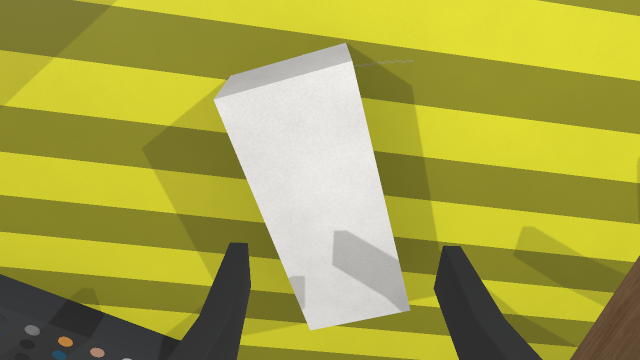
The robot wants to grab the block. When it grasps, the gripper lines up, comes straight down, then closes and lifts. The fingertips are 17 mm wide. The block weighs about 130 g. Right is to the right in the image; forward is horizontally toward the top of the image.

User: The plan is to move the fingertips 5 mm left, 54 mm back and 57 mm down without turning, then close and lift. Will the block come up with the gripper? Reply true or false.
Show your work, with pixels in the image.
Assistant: Open fingertips: [266, 272] and [381, 273]
Their height above the table: 8 mm
Way in: a finger hits the block at [402, 294].
Answer: false

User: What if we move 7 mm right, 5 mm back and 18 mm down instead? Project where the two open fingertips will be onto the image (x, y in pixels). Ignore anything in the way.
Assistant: [278, 240] and [441, 243]

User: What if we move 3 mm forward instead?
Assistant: [248, 256] and [439, 259]

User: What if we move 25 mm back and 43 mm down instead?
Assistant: [269, 242] and [401, 244]

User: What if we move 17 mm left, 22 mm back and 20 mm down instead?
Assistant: [216, 276] and [368, 278]

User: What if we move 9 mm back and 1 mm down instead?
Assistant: [252, 285] and [432, 288]

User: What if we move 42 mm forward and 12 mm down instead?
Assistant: [242, 112] and [449, 116]
